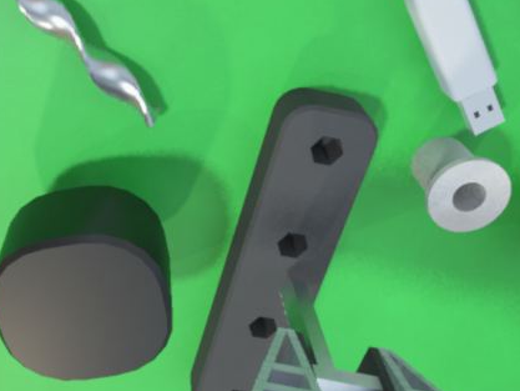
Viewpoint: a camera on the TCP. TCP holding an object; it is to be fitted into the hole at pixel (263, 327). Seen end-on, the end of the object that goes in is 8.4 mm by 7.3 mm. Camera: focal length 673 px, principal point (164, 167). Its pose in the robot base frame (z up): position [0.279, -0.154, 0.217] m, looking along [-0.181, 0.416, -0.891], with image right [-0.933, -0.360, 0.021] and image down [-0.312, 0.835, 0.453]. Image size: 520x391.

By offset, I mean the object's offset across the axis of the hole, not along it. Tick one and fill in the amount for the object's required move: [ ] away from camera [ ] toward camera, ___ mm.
Away from camera, 16.9 mm
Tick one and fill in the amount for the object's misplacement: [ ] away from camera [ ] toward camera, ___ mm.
Toward camera, 16.9 mm
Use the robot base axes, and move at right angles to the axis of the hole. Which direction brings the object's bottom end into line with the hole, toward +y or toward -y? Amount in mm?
20.0 mm +y
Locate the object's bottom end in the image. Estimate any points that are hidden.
(292, 288)
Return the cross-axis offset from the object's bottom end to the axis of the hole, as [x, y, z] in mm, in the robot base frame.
[-1.6, 20.0, 0.0]
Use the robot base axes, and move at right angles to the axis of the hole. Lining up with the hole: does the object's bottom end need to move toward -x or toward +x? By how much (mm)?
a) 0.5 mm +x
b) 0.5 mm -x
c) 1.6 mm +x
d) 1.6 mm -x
d
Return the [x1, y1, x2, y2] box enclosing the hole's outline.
[248, 316, 277, 338]
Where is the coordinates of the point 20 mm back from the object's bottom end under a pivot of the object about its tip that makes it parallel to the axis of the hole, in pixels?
(308, 338)
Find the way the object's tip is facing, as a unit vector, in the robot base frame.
[0.00, 0.00, -1.00]
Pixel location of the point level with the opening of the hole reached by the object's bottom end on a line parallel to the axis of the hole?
(288, 273)
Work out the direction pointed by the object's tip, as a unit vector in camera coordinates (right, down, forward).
[-0.02, -0.45, 0.89]
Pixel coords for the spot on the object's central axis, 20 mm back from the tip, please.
(308, 338)
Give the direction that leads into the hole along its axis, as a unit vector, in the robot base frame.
[0.00, 0.00, -1.00]
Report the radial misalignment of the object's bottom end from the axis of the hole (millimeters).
20.1
